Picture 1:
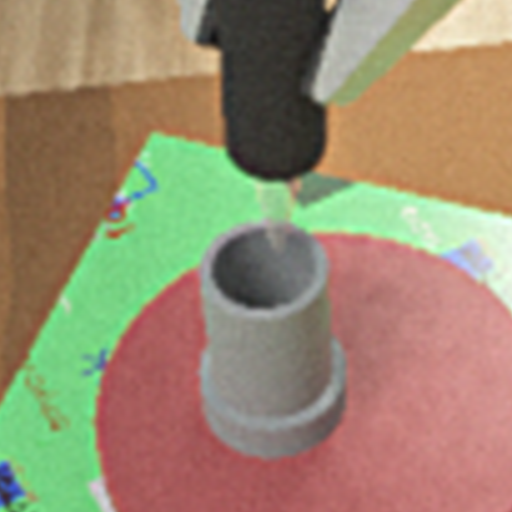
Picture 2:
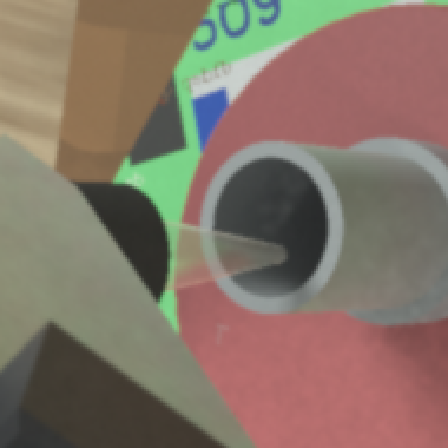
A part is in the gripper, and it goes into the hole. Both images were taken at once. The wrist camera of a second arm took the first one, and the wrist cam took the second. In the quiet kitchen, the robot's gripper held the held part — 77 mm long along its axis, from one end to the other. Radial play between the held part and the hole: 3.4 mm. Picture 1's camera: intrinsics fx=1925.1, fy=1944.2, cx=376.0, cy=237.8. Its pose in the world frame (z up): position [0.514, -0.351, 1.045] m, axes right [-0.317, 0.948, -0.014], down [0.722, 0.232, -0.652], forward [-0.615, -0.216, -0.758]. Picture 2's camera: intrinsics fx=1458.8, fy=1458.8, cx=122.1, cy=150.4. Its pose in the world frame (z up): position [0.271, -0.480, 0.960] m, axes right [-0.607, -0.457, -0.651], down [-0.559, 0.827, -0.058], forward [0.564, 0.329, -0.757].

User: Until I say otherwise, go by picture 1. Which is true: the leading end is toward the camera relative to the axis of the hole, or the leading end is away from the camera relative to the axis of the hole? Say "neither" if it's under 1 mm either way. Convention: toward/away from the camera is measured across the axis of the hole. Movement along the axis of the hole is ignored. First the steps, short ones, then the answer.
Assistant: Picture 1: leading end at [278, 246], hole at [263, 268]
Picture 2: leading end at [280, 254], hole at [268, 227]
Let g be the gap along the axis, d the offset away from picture 1's camera, and s the offset to the right in picture 1
s ≈ 2.4 mm
In picture 1 it looks 3.0 mm out along the axis: 0.64 g + 0.77 d = 3.0
In picture 2 it looks -1.3 mm out along the axis: 0.57 g - 0.81 d + 0.15 s = -1.3
Solving: g = 1.2 mm, d = 2.9 mm
Answer: away

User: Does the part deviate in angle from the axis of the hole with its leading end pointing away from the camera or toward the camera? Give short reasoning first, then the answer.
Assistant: If it were straight, the part would be seen about 41° from end-on
It's seen about 36° from end-on
Its rear end leans 41 - 36 = 5° toward the camera, so its leading end points away from the camera
Answer: away

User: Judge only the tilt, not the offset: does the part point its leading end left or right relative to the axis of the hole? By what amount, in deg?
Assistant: 2° left

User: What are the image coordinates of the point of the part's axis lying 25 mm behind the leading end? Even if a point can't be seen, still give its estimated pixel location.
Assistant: [275, 139]

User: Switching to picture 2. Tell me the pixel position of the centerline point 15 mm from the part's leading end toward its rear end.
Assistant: [185, 255]

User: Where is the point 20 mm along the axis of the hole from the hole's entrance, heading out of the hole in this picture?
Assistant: [154, 223]

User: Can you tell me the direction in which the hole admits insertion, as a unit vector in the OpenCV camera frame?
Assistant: [0.65, 0.06, 0.76]

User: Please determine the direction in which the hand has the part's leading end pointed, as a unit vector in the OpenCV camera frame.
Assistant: [0.72, 0.04, 0.69]

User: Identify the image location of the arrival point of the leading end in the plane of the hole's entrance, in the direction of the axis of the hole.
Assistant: [286, 254]

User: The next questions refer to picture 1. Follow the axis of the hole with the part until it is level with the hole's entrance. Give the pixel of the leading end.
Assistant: [278, 251]
